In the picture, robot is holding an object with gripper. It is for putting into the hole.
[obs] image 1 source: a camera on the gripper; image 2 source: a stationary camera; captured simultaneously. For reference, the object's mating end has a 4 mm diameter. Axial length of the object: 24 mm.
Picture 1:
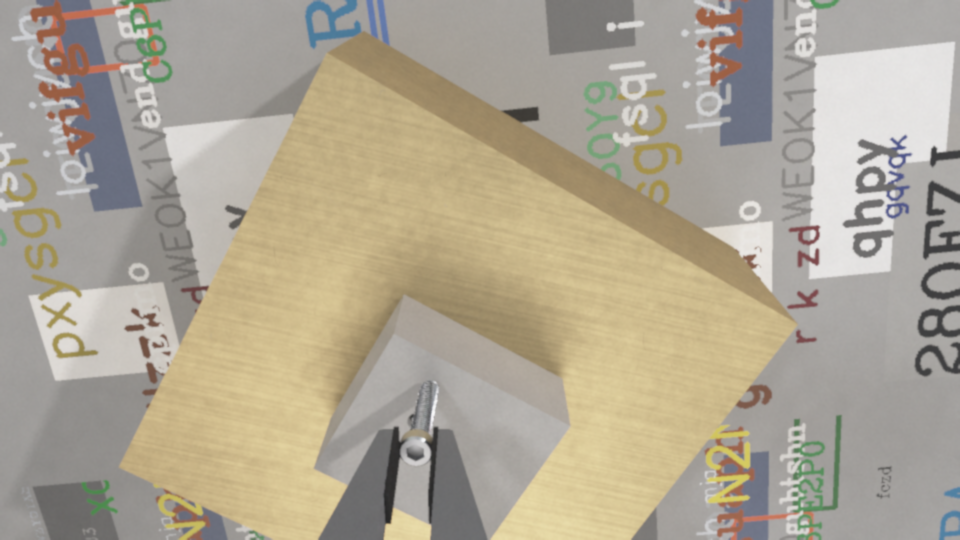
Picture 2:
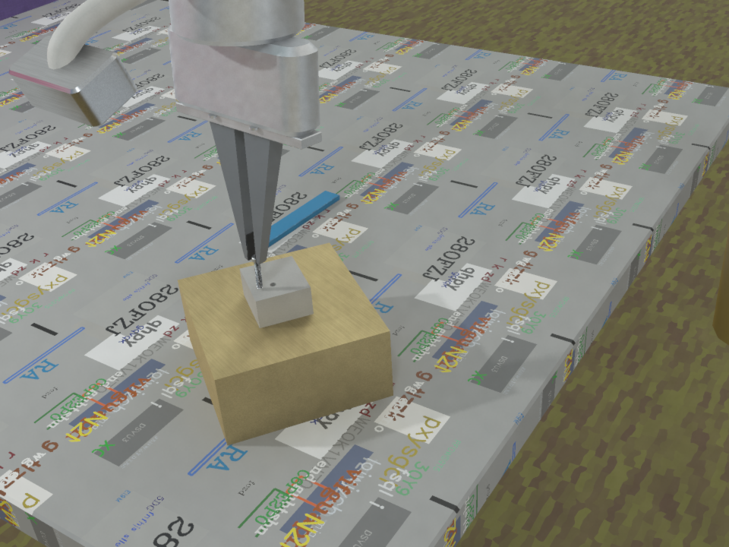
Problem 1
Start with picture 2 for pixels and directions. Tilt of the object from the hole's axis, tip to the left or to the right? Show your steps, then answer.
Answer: Tip at (259, 287)
10 mm back along its center line: (258, 274)
If it were straight, that would be at (257, 274)
The difference has a component of 0.4 px to the right
At about 1.58 px/mm, that's 0.4 / 1.58 = 0.3 mm
Its back end leans asin(0.3 / 10) = 2° that way, so its tip points to the left
Answer: left

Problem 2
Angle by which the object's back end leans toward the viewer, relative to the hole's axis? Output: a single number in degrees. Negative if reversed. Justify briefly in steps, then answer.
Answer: Tip at (259, 287)
10 mm back along its center line: (258, 274)
If it were straight, that would be at (257, 274)
The difference has a component of 0.3 px toward the viewer
At about 0.85 px/mm, that's 0.3 / 0.85 = 0.4 mm
Its back end leans asin(0.4 / 10) = 2° that way, so its tip points away from the viewer
Answer: 2

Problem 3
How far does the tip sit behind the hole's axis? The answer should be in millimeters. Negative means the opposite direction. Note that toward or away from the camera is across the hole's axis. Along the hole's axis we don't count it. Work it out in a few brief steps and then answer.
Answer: Picture 2: tip at (259, 287), hole at (273, 284)
Picture 1: tip at (429, 388), hole at (417, 421)
Let g be the gap along the axis, d the offset away from picture 2's camera, and s the offset to the right in picture 2
s ≈ -8.6 mm
In picture 2 it looks -0.6 mm out along the axis: 0.83 g + 0.55 d = -0.6
In picture 1 it looks 1.5 mm across the axis (right is positive): 0.85 d - 0.53 s = 1.5
Solving: g = 1.7 mm, d = -3.6 mm
Answer: -3.6

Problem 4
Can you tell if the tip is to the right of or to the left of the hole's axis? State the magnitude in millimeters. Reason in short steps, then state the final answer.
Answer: Tip at (259, 287), hole at (273, 284)
Gap along the axis ≈ 1.8 mm
Pushed straight in, it lands at (260, 289)
Its miss has a component of 13.4 px to the left
Scale that way ≈ 1.55 px/mm
Offset = 13.4 / 1.55 = 8.6 mm
Answer: 8.6 mm left

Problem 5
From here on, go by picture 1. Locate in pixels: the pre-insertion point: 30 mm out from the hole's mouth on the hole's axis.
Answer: (403, 509)

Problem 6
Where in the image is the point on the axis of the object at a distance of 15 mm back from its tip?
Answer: (421, 426)

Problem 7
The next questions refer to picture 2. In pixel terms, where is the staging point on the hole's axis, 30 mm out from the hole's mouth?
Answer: (267, 245)

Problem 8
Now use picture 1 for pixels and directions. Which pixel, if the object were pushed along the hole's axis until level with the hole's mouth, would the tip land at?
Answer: (430, 384)

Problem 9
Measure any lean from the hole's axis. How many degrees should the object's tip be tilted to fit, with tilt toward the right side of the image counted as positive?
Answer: -2°

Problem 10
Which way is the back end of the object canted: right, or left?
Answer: It's canted left.

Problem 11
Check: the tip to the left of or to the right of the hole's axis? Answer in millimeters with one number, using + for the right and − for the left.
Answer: 1.5

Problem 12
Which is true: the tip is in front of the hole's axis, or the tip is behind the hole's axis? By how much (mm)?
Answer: 9.2 mm in front

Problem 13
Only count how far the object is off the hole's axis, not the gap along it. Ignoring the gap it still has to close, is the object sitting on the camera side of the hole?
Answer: Yes
